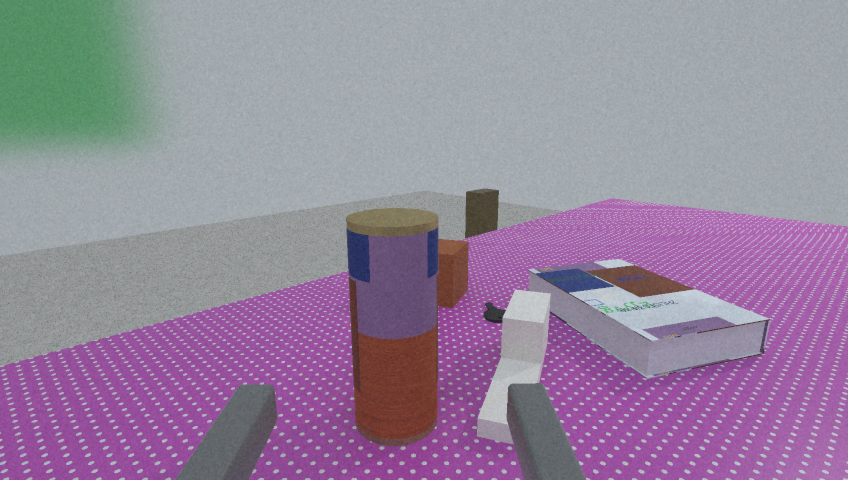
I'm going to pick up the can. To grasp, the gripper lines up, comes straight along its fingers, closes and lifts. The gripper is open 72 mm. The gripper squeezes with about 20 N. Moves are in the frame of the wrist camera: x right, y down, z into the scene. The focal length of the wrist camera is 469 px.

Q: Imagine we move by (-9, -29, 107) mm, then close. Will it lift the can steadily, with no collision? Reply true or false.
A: false
